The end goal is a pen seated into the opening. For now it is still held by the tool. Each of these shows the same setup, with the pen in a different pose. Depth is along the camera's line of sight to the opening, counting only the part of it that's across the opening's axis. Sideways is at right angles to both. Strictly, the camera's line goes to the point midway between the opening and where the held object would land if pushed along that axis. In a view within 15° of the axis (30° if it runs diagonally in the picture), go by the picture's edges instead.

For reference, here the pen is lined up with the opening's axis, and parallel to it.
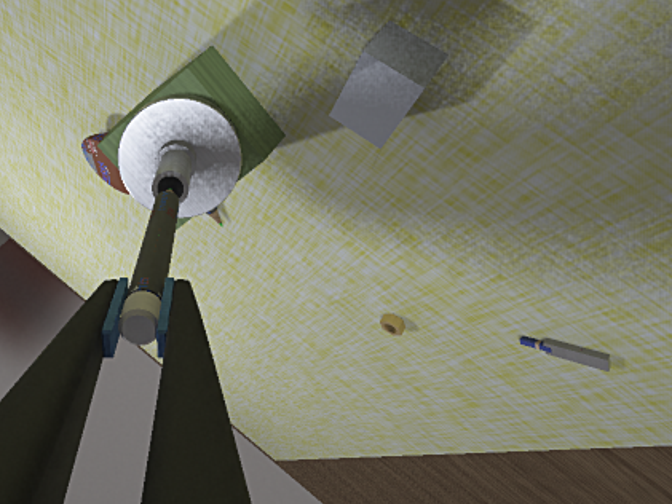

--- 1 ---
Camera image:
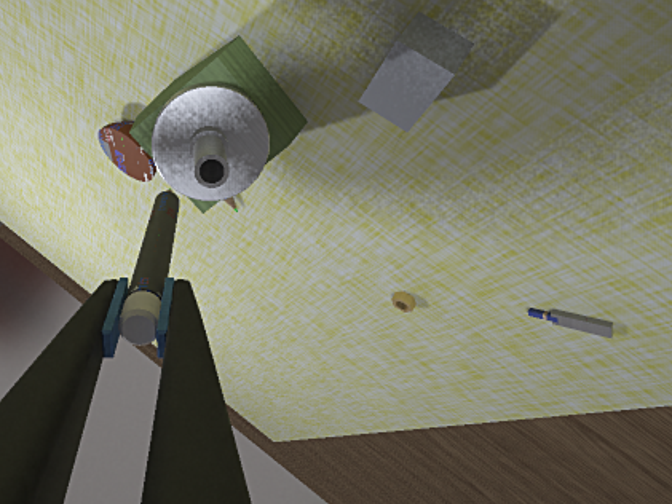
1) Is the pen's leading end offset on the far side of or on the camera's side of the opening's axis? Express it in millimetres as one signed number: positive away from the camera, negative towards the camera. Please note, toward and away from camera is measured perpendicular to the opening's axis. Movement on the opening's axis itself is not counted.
+3
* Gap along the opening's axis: 15 mm

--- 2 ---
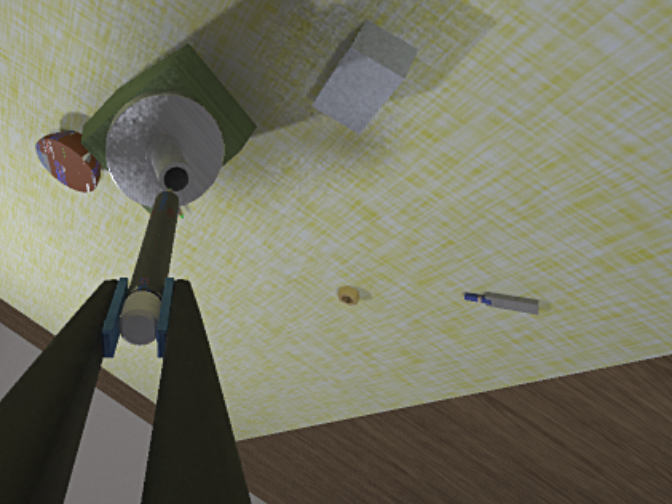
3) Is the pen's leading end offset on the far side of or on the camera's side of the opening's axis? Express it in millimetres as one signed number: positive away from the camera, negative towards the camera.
-2
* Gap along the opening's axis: 14 mm
